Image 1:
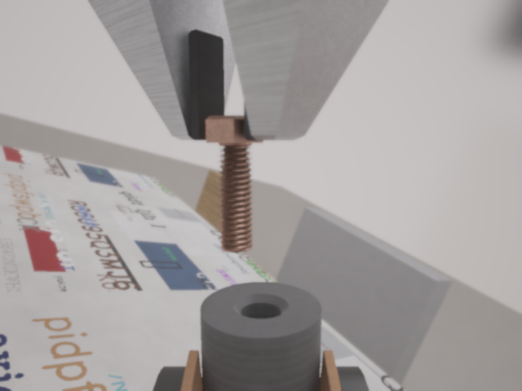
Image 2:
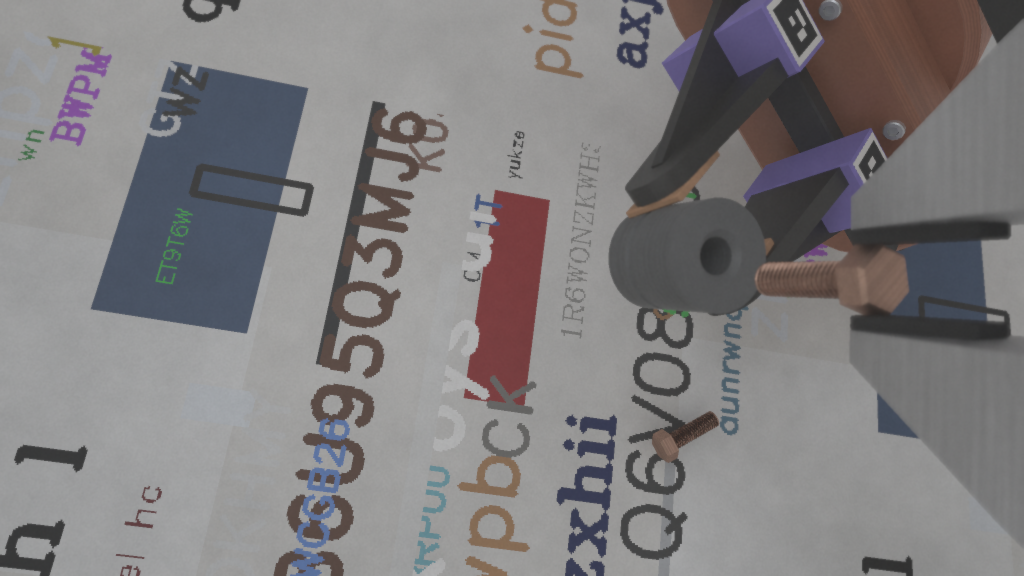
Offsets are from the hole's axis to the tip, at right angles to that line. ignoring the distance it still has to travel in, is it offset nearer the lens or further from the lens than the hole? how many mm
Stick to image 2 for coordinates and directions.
further from the lens, 1.6 mm
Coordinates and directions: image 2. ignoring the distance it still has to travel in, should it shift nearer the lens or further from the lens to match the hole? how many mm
nearer the lens, 1.6 mm
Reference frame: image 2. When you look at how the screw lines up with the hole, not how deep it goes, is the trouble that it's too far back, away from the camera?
Yes
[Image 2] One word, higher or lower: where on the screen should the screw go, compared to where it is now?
higher
